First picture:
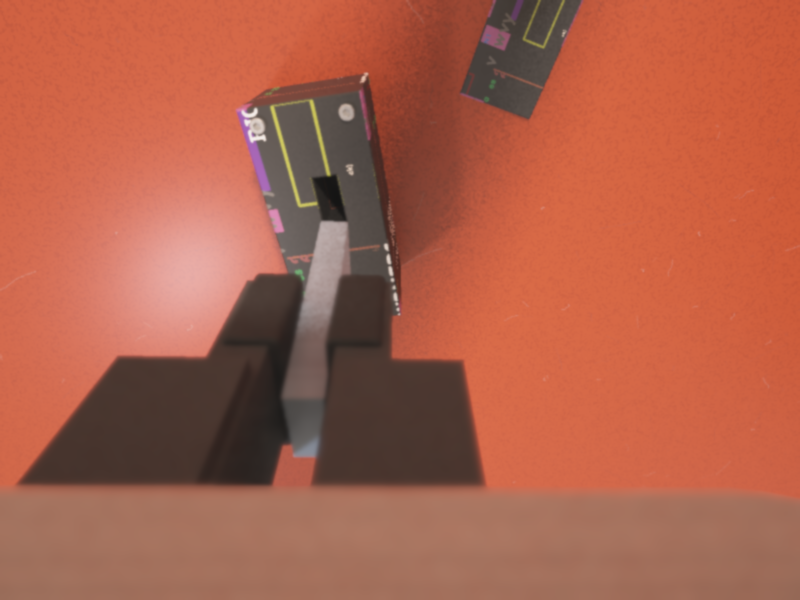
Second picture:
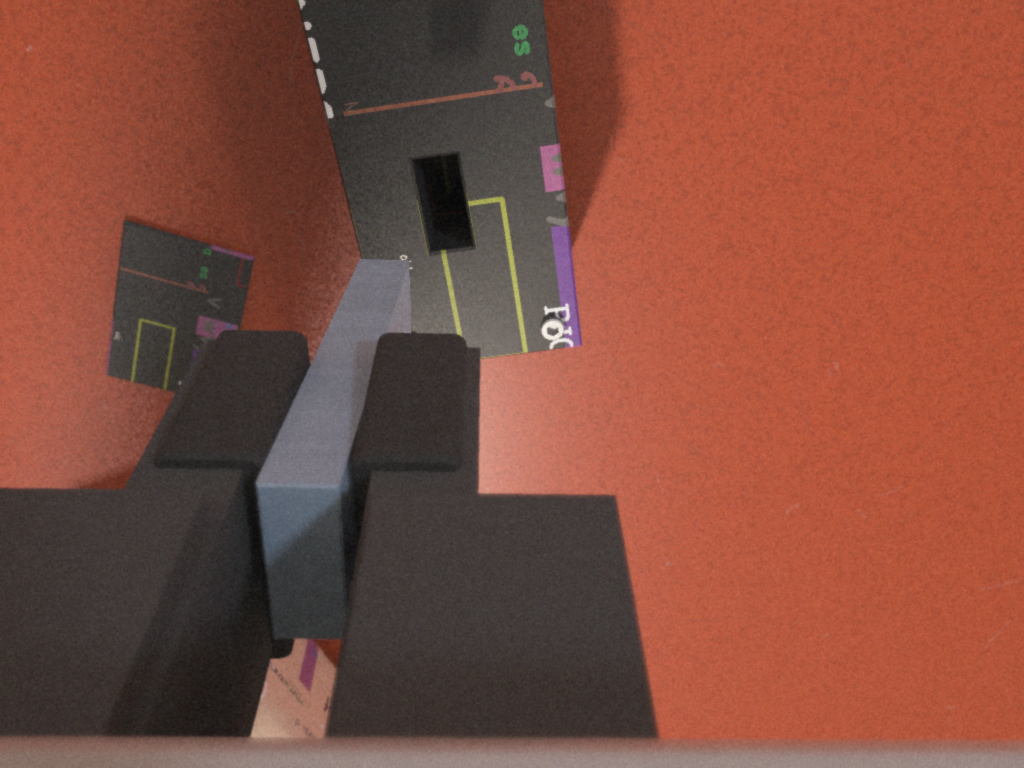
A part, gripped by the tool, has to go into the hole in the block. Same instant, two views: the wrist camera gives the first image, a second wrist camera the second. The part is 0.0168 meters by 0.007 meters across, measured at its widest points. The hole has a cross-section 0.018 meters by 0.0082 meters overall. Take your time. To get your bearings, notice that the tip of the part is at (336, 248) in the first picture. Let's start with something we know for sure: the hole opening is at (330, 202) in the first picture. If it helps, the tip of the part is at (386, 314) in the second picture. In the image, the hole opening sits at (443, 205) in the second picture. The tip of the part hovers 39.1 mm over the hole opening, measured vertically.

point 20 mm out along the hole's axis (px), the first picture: (322, 225)
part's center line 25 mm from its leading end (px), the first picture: (327, 306)
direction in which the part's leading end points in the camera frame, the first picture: [-0.03, -0.63, 0.78]
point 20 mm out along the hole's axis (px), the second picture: (437, 250)
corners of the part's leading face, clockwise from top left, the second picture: (360, 258), (409, 259), (411, 366), (365, 365)
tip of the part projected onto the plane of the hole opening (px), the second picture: (407, 213)
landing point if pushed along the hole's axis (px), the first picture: (349, 198)

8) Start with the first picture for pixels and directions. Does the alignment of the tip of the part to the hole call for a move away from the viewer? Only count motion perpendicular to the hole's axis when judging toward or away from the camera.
yes

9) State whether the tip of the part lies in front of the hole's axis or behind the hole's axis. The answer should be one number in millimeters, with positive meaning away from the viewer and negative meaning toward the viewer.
-3.7

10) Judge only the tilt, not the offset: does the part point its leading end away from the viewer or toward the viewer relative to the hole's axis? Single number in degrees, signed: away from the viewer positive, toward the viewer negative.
-6

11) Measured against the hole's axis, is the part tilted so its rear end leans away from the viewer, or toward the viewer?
away

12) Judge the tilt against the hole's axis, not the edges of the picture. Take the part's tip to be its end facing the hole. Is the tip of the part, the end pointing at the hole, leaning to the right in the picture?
No

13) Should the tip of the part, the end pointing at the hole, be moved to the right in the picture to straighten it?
Yes

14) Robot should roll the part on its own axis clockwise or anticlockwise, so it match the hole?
anticlockwise

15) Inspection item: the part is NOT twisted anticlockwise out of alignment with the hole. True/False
True
